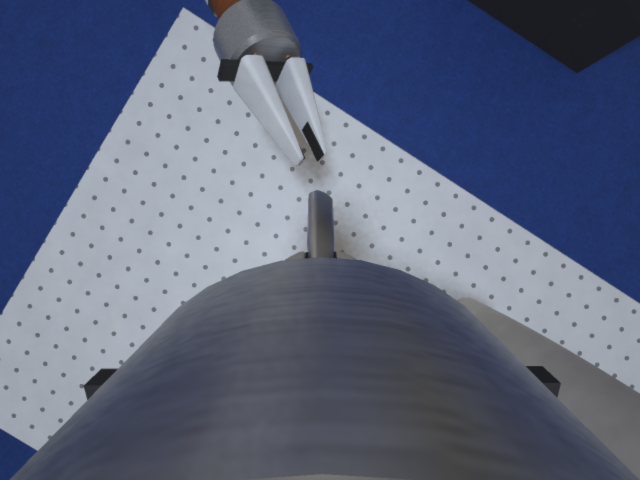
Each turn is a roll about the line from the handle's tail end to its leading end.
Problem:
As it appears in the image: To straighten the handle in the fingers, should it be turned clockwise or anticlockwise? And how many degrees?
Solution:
anticlockwise, 29 degrees
